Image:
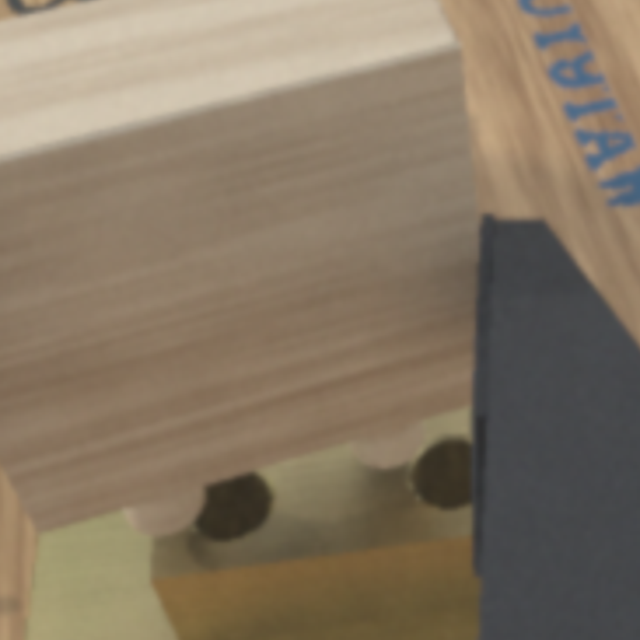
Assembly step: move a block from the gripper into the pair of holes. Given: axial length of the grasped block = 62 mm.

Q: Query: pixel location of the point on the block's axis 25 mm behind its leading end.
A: [237, 330]
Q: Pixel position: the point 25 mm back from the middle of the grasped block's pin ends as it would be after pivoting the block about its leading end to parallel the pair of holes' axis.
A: [235, 331]
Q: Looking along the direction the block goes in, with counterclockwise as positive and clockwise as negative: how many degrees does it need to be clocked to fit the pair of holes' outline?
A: -11°
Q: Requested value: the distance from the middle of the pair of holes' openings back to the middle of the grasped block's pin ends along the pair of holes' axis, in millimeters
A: 4.0
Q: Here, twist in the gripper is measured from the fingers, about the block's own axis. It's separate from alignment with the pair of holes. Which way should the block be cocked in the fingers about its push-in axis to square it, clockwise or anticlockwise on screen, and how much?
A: clockwise, 18°
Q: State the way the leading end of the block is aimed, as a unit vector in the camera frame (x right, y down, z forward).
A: [0.05, 0.70, 0.71]
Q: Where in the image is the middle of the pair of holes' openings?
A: [341, 485]
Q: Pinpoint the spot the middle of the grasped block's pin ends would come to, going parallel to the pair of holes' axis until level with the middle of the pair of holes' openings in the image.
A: [284, 490]
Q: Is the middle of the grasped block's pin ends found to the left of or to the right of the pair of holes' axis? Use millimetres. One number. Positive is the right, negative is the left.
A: -6.2
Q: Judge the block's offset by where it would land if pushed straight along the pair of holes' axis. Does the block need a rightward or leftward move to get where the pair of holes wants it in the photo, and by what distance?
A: Rightward, 6.2 mm
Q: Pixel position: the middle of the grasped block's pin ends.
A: [278, 470]
